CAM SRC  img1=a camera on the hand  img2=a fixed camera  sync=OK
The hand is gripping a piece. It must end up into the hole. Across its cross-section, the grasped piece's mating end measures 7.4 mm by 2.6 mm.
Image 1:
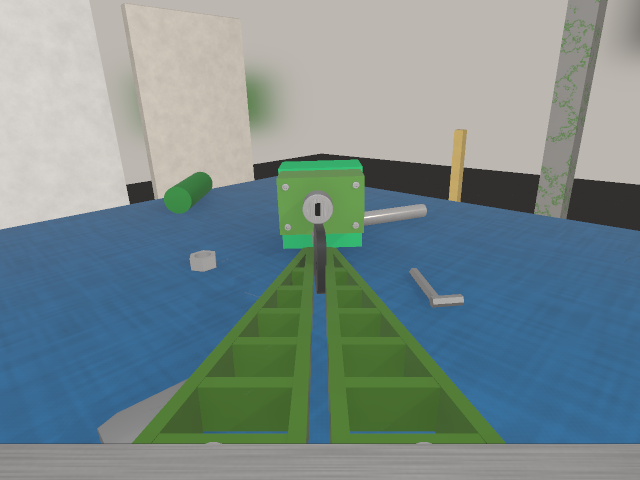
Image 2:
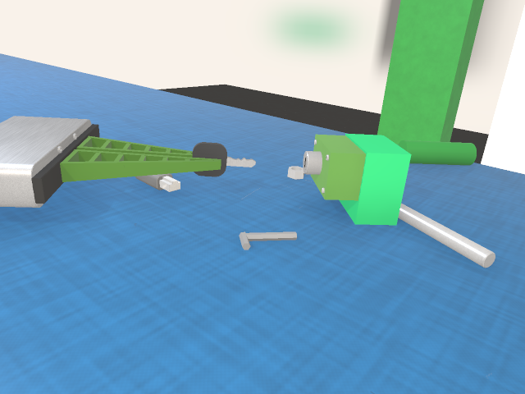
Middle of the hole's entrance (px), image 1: [317, 209]
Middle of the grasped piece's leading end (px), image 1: [314, 234]
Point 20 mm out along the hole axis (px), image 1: [317, 218]
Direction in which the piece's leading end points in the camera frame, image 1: [-0.07, -0.28, 0.96]
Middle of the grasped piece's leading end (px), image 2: [255, 162]
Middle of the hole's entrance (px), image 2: [305, 162]
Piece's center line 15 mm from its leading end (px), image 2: [237, 161]
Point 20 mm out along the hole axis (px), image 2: [281, 161]
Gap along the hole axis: 41 mm
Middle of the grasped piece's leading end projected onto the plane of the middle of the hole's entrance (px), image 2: [304, 164]
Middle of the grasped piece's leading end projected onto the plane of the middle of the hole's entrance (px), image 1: [315, 213]

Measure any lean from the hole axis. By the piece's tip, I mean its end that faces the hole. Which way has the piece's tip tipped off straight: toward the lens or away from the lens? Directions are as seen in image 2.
Away from the lens, by 5°.

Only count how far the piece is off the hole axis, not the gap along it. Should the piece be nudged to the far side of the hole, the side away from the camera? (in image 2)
No

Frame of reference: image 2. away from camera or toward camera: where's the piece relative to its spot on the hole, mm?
away from camera, 2 mm

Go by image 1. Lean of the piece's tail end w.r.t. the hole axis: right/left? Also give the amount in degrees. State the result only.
4° right

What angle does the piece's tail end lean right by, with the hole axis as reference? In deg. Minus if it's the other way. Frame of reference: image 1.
4
